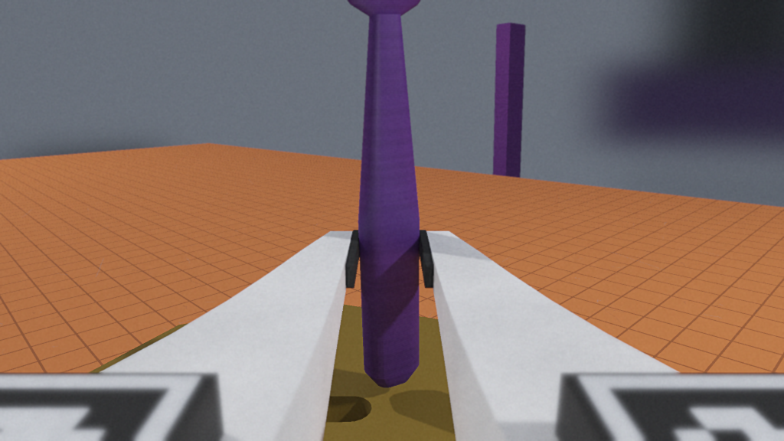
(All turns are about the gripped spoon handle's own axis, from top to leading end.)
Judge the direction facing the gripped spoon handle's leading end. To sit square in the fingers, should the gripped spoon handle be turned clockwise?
No
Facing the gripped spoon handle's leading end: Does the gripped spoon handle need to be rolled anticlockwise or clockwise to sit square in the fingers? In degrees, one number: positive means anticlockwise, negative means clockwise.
+25
